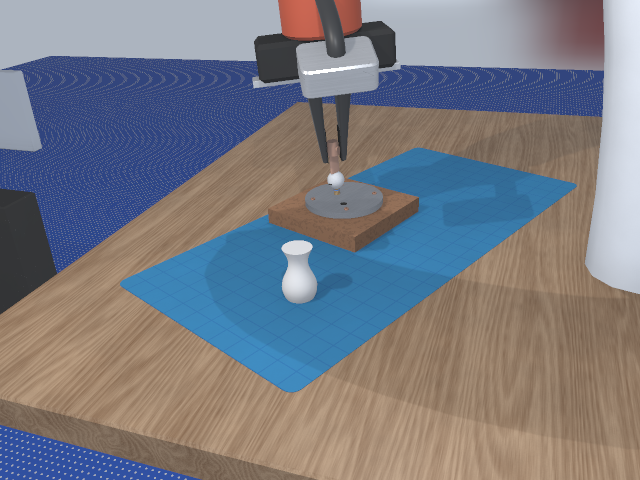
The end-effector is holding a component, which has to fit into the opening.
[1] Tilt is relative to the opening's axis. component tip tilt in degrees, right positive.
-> 3

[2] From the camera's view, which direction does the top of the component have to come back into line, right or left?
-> Right

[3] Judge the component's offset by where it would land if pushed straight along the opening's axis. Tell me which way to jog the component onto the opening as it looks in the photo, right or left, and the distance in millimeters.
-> Right, 6.0 millimeters

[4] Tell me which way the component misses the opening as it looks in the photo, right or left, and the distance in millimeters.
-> Left, 6.0 millimeters

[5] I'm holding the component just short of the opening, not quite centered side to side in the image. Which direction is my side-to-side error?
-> Leftward.
